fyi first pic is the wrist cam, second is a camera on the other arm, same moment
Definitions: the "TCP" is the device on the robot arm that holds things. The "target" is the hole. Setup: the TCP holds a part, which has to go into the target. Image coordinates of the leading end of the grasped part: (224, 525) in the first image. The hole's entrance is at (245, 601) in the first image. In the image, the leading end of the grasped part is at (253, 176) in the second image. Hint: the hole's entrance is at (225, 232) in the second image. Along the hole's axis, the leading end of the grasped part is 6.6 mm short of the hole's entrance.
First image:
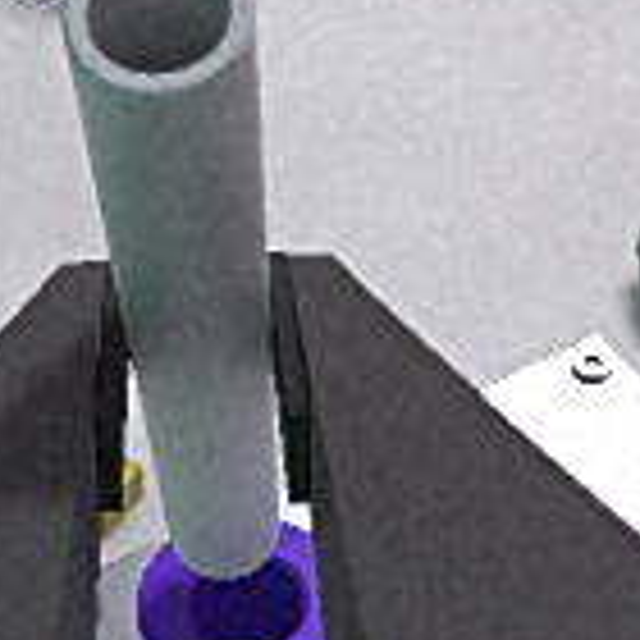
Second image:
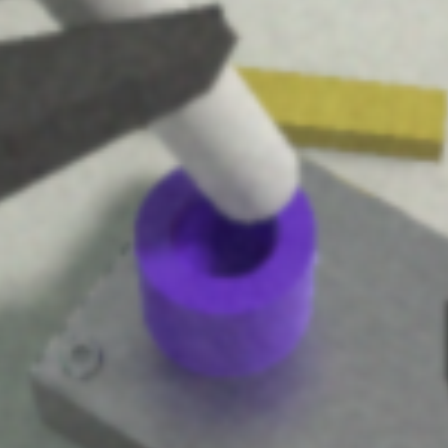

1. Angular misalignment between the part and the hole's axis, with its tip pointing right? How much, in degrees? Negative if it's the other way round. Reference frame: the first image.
1.5
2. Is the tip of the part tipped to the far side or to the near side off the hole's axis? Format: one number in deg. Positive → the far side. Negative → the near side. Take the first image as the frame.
19.0
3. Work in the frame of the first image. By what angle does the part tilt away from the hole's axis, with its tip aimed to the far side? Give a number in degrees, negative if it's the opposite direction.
19.0
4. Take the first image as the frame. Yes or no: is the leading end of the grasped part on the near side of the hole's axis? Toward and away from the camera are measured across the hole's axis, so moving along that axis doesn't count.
No
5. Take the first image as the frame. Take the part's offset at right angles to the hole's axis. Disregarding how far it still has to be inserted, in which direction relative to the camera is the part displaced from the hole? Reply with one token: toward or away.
away
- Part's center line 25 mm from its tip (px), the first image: (213, 442)
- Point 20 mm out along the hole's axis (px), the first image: (242, 486)
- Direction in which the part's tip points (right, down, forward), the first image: [0.06, 0.49, 0.87]
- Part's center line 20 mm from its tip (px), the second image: (203, 114)
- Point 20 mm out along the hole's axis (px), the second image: (223, 151)
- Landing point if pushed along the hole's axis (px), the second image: (253, 202)
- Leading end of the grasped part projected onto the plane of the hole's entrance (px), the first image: (225, 562)
